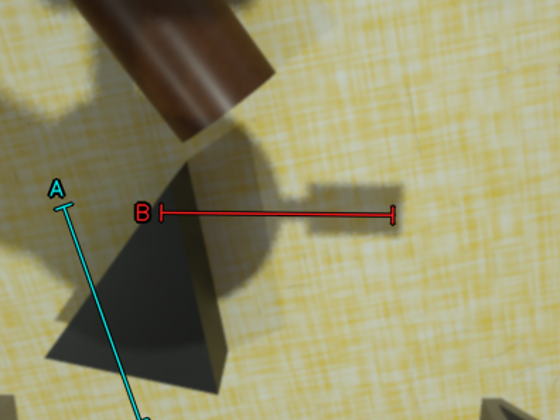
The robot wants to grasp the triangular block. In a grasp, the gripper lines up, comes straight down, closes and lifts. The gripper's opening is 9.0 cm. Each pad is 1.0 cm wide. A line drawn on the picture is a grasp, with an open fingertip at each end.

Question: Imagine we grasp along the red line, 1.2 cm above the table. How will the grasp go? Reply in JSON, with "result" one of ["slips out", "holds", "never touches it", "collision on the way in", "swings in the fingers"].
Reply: {"result": "collision on the way in"}
